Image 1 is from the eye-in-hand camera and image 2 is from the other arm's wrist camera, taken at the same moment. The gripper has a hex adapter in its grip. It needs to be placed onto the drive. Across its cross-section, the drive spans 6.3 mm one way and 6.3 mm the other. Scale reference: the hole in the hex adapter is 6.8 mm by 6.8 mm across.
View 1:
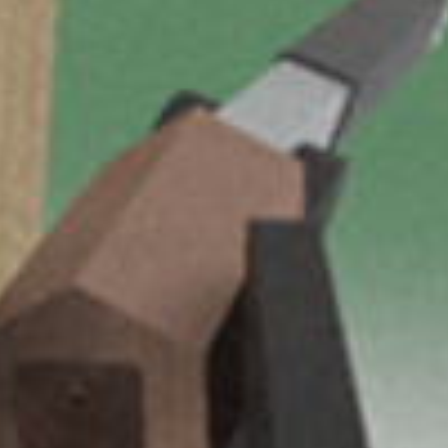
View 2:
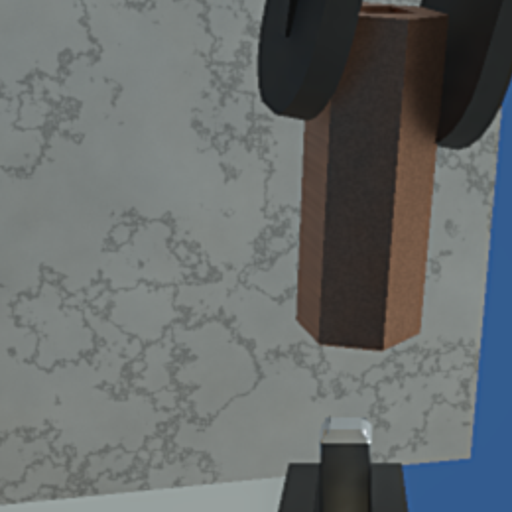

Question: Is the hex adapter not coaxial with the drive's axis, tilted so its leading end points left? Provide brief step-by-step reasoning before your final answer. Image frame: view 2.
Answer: Leading end at (357, 328)
30 mm back along its center line: (374, 78)
If it were straight, that would be at (357, 75)
The difference has a component of 16.4 px right
At about 8.94 px/mm, that's 16.4 / 8.94 = 1.8 mm
Its back end leans asin(1.8 / 30) = 3° that way, so its leading end points left
=> Yes
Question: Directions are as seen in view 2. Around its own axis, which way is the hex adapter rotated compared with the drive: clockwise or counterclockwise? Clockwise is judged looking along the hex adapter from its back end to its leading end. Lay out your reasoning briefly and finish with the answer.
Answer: Across its leading end, its midline runs from (306, 334) to (406, 323)
Matched to the drive, that would run from (303, 325) to (412, 332)
So it's rolled about 23° counterclockwise
=> Counterclockwise
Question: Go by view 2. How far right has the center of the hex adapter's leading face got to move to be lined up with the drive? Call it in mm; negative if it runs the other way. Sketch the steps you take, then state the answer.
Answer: Leading end at (357, 328), drive at (345, 423)
Gap along the axis ≈ 12.1 mm
Pushed straight on, it lands at (357, 421)
Its miss has a component of 12.1 px right
Scale that way ≈ 8.06 px/mm
Offset = 12.1 / 8.06 = 1.5 mm
=> -1.5
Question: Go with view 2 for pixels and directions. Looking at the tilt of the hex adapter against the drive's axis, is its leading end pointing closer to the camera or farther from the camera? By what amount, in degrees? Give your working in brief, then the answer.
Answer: If it were straight, the hex adapter would be seen about 72° from end-on
It's seen about 68° from end-on
Its back end leans 72 - 68 = 4° closer to the camera, so its leading end points farther from the camera
=> Farther, 4 degrees
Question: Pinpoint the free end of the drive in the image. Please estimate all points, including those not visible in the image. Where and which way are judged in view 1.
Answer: (216, 185)
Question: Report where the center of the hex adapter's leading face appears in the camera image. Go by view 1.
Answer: (205, 216)
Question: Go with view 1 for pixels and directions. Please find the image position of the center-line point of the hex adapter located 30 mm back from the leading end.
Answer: (110, 374)
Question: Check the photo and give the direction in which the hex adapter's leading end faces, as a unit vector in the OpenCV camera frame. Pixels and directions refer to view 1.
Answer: [0.18, -0.17, 0.97]
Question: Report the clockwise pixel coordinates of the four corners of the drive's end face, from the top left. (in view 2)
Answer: (325, 415), (366, 415), (366, 431), (324, 431)
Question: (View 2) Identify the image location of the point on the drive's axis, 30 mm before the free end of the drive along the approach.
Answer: (344, 182)
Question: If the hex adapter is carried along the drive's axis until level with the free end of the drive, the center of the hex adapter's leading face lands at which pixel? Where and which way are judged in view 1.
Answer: (239, 184)
